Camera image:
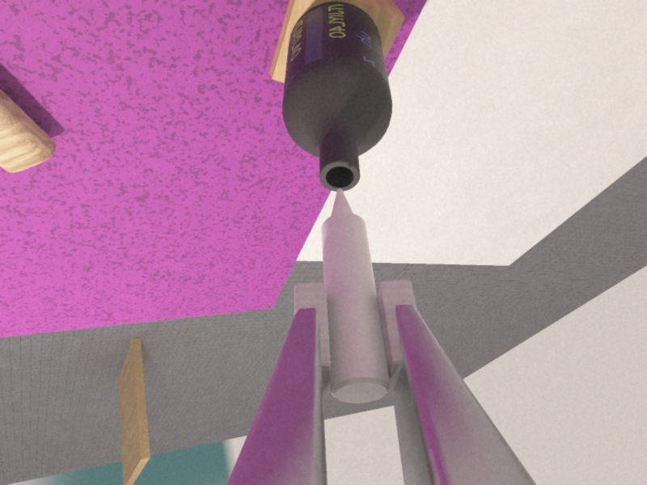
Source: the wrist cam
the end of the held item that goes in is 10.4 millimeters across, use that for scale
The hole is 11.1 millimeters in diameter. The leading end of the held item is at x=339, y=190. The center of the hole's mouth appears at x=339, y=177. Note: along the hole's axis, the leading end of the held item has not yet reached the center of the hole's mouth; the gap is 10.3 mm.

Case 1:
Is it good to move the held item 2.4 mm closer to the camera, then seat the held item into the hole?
Not yet. That move goes the wrong way. Swing the held item's rear end 2.6° left, pivoting on its tip. Shift the held item 2.4 mm farther from the camera. Then guide it straight in.
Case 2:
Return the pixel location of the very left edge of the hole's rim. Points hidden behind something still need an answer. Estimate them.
x=325, y=178
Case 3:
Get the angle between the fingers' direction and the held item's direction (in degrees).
0.0°
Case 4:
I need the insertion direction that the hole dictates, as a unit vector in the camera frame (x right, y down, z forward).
[0.00, -0.76, 0.65]
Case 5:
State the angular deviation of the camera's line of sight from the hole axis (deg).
41.1°
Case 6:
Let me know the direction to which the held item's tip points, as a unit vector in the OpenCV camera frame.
[-0.05, -0.76, 0.65]
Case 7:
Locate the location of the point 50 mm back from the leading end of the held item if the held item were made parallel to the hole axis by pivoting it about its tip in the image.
x=344, y=304
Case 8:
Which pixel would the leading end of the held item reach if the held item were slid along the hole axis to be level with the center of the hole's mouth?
x=338, y=172
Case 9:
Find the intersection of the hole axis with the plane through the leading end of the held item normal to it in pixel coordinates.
x=340, y=195
